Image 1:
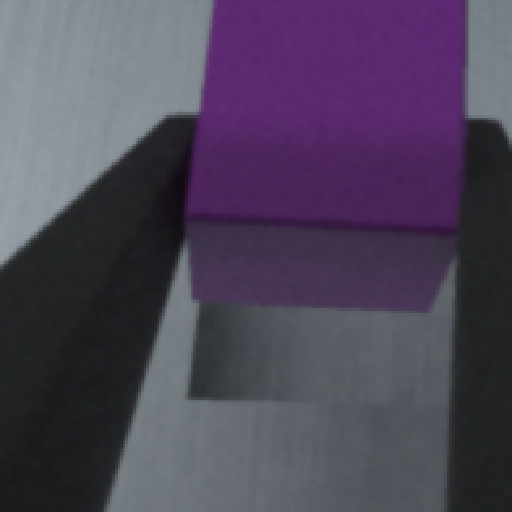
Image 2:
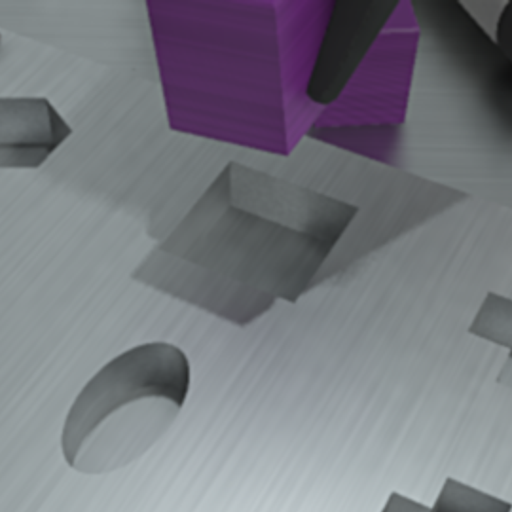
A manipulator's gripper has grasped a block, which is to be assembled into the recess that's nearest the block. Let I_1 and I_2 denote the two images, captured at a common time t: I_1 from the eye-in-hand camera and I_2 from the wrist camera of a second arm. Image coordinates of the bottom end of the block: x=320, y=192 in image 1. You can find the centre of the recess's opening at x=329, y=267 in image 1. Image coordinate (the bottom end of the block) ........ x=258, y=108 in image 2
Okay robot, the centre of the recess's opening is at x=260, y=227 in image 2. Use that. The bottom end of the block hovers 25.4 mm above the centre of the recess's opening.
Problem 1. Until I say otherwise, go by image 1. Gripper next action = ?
Tilt the block's upper end 7° left and 3° to the far side, pivoting on its leading end. Then slide it straight in.
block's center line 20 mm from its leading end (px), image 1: x=332, y=114
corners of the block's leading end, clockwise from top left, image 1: x=224, y=83, x=429, y=97, x=422, y=308, x=198, y=297
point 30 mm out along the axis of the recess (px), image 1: x=302, y=174
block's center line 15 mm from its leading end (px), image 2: x=249, y=20
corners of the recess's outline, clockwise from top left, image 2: x=230, y=160, x=359, y=207, x=294, y=303, x=157, y=248
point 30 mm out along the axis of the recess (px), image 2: x=265, y=86
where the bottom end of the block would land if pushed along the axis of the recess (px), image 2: x=255, y=225
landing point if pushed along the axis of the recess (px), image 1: x=340, y=268
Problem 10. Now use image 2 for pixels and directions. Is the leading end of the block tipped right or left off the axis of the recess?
right
